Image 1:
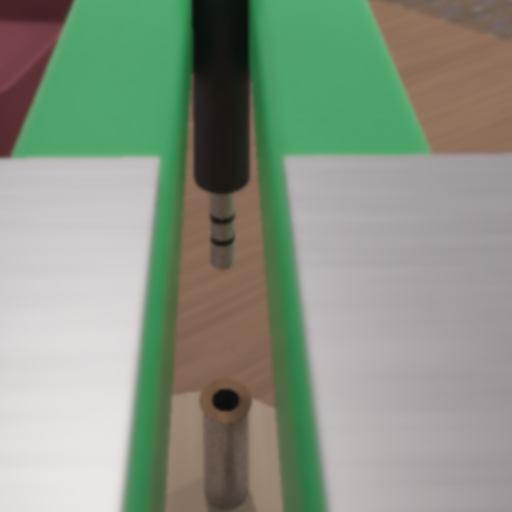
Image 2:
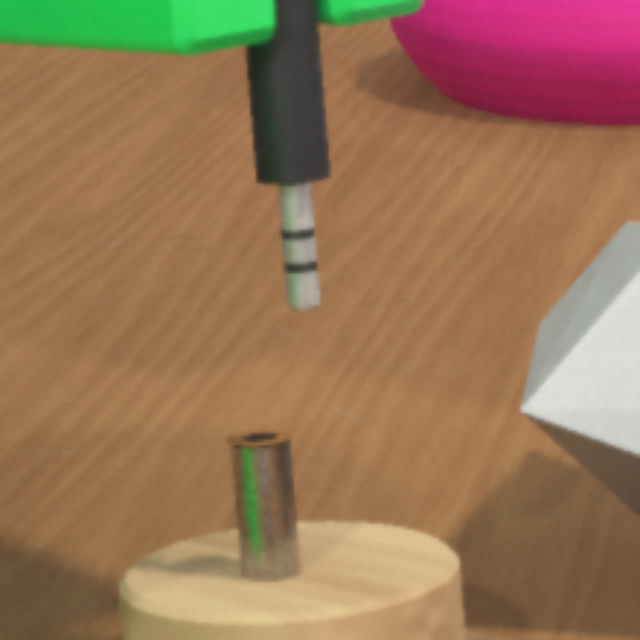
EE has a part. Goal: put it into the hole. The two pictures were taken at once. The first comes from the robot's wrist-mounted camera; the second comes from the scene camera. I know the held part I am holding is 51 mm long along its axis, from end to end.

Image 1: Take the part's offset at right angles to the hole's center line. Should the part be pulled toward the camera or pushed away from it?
pulled
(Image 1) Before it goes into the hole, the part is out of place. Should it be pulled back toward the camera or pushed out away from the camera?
Pulled back
